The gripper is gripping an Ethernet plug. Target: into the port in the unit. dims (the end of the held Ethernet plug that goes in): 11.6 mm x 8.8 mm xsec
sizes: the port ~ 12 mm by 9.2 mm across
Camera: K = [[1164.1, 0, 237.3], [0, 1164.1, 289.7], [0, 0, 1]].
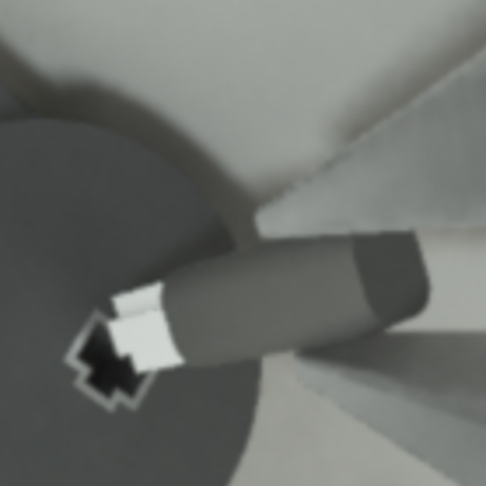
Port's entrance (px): (115, 360)
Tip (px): (142, 329)
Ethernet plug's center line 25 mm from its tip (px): (242, 304)
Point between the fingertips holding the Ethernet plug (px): (311, 285)
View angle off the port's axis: 28°
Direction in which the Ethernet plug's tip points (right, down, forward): [-0.61, 0.16, 0.78]
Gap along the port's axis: 5 mm
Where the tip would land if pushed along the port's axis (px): (127, 329)
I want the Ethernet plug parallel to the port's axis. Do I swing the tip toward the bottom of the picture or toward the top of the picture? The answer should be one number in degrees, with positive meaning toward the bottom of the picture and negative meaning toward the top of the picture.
-6
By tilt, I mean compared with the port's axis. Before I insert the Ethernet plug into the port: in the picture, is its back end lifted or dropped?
Lifted
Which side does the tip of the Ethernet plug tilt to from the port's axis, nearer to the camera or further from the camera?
Nearer
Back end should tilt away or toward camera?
toward
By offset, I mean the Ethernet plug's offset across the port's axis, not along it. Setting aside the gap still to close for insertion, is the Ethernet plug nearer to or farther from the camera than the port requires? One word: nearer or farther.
farther
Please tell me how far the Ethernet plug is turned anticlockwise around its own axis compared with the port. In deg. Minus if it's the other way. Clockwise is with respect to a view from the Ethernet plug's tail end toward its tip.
-39
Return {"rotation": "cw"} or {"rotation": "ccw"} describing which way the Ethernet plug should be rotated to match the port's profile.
{"rotation": "ccw"}
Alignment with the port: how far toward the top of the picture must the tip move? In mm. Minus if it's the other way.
-5
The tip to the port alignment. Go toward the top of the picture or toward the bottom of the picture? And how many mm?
5 mm down
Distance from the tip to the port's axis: 5 mm
